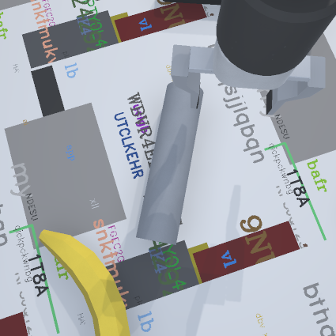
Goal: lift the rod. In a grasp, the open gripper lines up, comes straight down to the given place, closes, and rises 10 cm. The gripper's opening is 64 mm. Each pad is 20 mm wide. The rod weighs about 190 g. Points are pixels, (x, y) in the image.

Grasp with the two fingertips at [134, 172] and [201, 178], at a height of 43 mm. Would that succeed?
No
